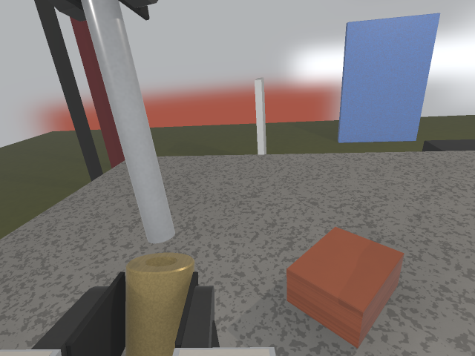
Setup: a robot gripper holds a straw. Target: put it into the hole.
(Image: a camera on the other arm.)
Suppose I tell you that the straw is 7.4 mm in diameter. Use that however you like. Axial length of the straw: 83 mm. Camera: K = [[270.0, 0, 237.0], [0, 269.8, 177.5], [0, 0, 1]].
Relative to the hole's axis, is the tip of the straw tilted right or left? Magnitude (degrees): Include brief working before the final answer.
Tip at [161, 236]
50 mm back along its center line: [108, 33]
If it were straight, that would be at [162, 51]
The difference has a component of 50.0 px left
At about 4.39 px/mm, that's 50.0 / 4.39 = 11.4 mm
Its back end leans asin(11.4 / 50) = 13° that way, so its tip points right
Answer: Right, 13 degrees
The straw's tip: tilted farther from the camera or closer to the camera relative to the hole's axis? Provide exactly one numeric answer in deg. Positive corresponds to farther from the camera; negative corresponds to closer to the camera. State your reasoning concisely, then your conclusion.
If it were straight, the straw would be seen about 78° from end-on
It's seen about 65° from end-on
Its back end leans 78 - 65 = 13° closer to the camera, so its tip points farther from the camera
Answer: 13
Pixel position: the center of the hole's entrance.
[161, 261]
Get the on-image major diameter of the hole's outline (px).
33 px
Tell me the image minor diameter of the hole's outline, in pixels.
9 px
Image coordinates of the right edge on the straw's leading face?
[175, 232]
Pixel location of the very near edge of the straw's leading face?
[162, 242]
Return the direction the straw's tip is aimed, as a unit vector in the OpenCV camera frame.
[0.15, 0.95, 0.28]
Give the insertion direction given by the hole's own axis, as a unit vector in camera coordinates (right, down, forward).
[-0.01, 1.00, 0.00]
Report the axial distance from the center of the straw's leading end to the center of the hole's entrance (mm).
7.2 mm
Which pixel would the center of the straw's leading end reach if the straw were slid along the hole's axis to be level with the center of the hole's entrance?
[161, 262]
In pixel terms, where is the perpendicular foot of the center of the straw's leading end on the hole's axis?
[161, 235]
